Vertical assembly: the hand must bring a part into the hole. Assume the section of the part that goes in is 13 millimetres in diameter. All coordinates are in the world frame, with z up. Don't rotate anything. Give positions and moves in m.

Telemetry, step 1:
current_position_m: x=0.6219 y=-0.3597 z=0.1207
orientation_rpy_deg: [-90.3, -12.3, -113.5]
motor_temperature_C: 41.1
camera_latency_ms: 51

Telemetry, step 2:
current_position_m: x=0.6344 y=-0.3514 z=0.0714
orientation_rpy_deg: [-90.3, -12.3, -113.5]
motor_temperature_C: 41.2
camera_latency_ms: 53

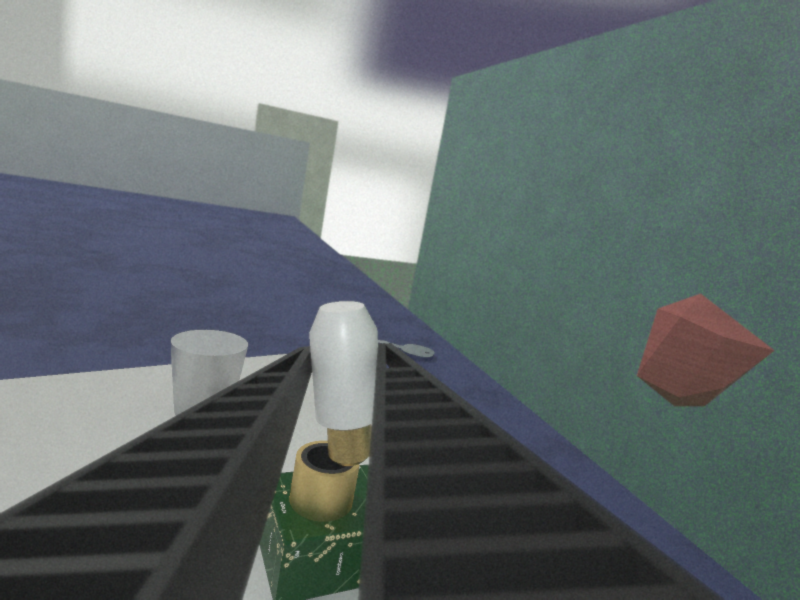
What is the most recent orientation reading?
[-90.3, -12.3, -113.5]

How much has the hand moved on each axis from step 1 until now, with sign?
x=0.0125 y=0.0083 z=-0.0493

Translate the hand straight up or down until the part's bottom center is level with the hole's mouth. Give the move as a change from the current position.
x=0.0000 y=0.0000 z=-0.0045

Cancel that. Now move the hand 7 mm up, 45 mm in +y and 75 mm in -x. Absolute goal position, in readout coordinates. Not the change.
x=0.5594 y=-0.3064 z=0.0784
